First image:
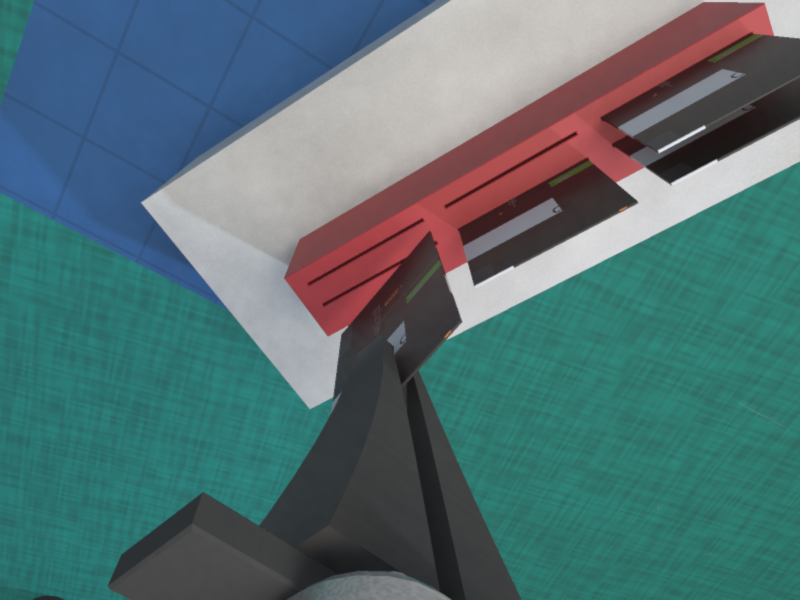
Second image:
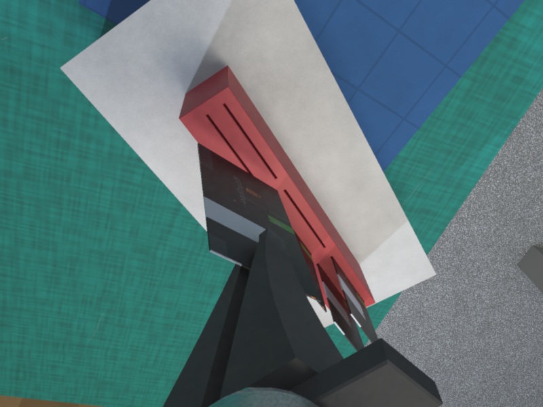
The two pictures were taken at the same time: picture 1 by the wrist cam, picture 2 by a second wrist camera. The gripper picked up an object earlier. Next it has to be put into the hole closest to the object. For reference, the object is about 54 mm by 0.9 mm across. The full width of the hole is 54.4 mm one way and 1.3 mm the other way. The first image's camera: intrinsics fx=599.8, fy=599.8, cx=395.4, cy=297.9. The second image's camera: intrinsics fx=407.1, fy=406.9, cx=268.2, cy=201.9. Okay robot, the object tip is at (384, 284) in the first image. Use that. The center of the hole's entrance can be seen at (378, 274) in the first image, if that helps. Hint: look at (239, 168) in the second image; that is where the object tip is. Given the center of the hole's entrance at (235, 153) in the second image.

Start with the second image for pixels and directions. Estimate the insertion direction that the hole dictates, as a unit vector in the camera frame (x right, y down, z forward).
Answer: [-0.09, -0.53, 0.84]
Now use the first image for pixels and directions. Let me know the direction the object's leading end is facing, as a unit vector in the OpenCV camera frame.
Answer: [-0.03, -0.36, 0.93]
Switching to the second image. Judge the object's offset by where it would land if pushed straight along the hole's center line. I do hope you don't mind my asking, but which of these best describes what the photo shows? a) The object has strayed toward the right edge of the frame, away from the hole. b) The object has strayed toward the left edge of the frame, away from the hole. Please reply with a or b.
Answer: a
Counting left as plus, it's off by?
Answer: -1.8 mm
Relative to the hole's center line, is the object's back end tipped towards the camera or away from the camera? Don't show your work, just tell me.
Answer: away
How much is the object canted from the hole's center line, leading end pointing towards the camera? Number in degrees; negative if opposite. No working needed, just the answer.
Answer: 2
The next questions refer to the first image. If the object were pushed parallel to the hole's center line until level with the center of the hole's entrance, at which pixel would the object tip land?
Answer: (385, 270)
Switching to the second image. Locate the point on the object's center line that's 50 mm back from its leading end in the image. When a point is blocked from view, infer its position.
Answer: (254, 222)
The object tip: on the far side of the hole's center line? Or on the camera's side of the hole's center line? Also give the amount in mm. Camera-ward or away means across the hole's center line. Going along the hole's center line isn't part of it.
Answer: far side, 2.9 mm
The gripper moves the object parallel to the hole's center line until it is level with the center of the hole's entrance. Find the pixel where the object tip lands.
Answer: (238, 157)
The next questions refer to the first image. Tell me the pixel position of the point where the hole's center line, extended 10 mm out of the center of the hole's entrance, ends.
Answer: (377, 285)
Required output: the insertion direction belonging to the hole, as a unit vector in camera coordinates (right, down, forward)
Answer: [0.00, -0.45, 0.89]
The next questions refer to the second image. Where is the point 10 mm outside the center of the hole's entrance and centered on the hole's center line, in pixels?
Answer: (235, 161)
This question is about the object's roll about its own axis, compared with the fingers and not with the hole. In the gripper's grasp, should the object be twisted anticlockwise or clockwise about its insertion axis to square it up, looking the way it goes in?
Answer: Clockwise
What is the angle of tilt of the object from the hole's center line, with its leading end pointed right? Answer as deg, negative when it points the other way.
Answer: -6
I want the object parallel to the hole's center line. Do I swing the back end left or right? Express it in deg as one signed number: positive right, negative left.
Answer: -6
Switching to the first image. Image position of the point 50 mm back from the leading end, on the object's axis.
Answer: (387, 339)
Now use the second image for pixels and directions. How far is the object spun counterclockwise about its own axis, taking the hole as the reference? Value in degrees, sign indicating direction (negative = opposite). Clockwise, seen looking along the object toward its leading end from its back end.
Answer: 20
